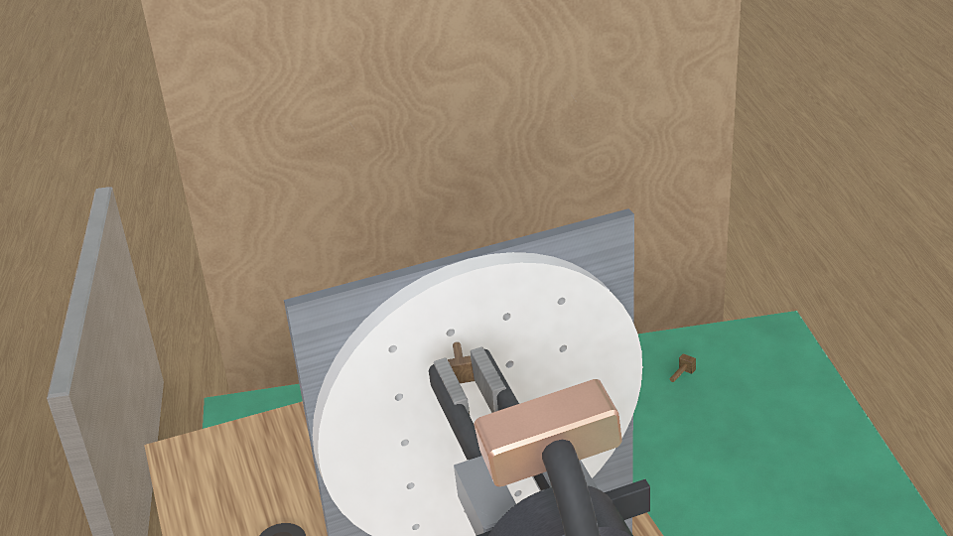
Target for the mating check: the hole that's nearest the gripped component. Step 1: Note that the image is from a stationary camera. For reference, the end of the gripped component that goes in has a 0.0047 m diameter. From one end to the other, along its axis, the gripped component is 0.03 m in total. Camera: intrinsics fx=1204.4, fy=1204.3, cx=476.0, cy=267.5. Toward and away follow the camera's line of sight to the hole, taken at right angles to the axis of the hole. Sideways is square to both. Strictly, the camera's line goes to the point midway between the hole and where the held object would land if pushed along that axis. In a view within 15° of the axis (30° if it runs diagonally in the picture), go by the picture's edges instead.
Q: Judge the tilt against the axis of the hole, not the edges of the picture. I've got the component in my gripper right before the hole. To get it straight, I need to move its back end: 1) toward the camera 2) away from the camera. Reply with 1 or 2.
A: 2

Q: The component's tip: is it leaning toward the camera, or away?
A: away

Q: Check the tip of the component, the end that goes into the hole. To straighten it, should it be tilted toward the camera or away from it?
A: Toward the camera

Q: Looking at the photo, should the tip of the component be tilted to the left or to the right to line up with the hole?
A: To the left.

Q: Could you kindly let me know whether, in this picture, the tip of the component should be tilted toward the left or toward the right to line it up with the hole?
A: The tip should be tilted toward the left.

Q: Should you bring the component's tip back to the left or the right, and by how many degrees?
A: The left, 12°

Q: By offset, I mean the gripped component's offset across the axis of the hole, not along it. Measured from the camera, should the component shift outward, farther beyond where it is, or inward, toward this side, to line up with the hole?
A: Inward

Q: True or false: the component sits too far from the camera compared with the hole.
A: True

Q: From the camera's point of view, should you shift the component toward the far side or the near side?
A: The near side
